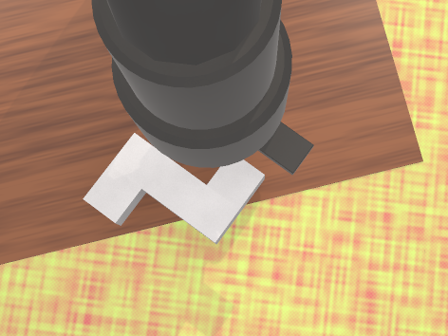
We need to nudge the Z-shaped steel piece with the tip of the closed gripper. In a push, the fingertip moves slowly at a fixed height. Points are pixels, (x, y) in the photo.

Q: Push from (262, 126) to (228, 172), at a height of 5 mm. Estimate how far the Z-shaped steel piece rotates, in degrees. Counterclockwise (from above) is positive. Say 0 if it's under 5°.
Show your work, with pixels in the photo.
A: In the photo, it goes mostly down.
The center of mass is at (175, 188).
The push's line passes right of the center of mass.
Pushing down, right of the center of mass, turns it clockwise.
Answer: -8
